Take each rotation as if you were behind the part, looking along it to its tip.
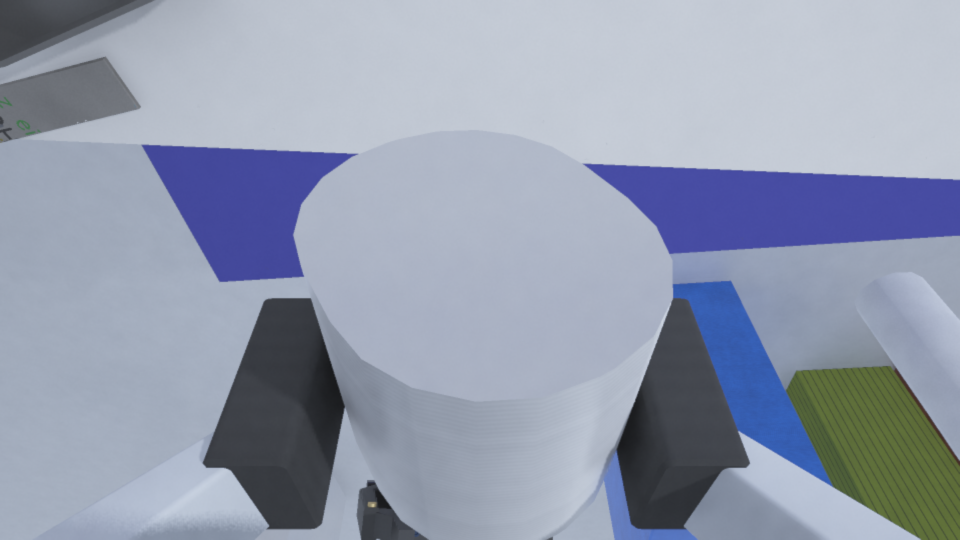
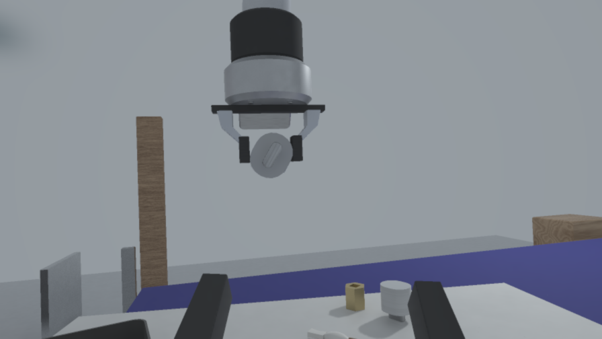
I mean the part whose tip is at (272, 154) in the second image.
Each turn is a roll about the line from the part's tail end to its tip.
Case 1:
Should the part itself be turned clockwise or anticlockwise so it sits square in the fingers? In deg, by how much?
Clockwise, 31°
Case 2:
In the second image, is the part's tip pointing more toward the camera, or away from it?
Toward
